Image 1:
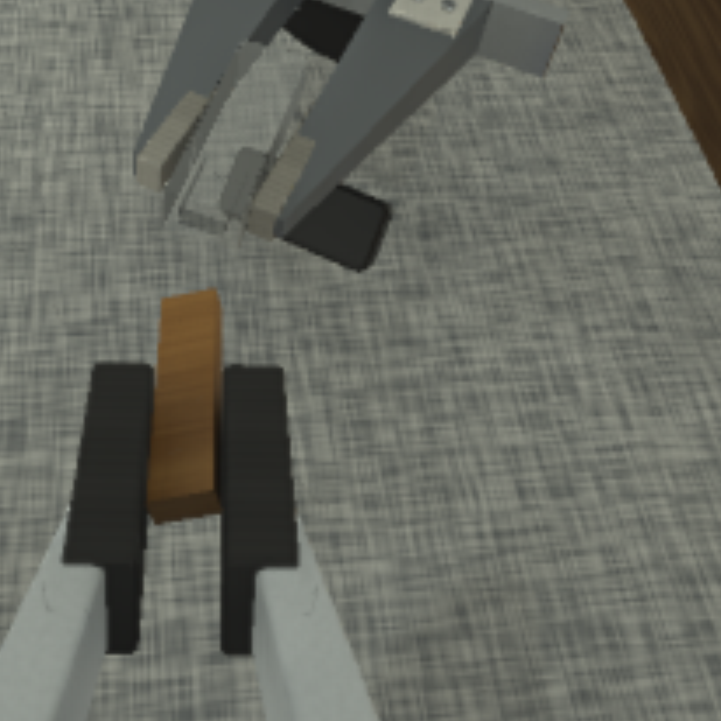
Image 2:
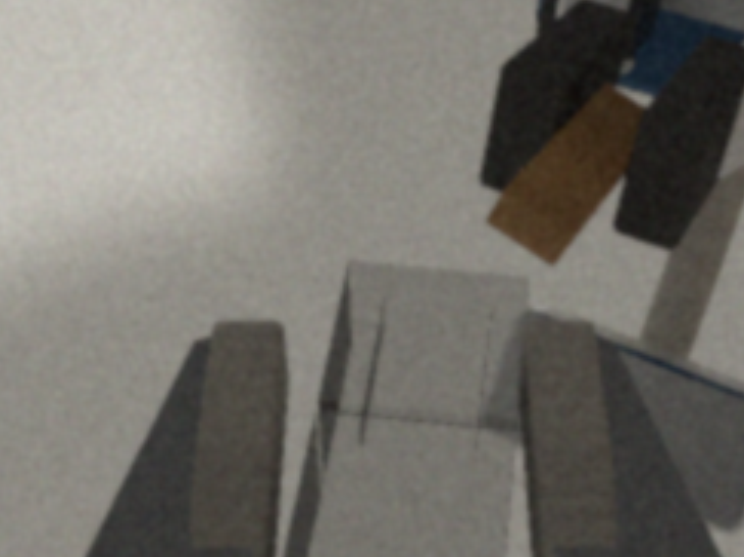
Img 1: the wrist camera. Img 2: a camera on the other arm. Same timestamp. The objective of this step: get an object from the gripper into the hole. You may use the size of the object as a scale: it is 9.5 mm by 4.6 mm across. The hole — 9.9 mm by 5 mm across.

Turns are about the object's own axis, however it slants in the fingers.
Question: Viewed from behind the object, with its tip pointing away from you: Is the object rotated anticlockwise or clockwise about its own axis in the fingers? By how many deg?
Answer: Anticlockwise, 16 degrees

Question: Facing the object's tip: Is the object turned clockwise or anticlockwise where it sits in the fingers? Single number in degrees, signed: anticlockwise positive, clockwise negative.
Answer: -16

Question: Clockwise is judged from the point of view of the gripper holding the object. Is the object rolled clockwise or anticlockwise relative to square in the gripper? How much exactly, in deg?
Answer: Anticlockwise, 16 degrees

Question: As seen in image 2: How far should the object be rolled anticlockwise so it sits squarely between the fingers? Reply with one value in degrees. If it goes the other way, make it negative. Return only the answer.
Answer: 16

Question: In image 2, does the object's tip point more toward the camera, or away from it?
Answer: Toward
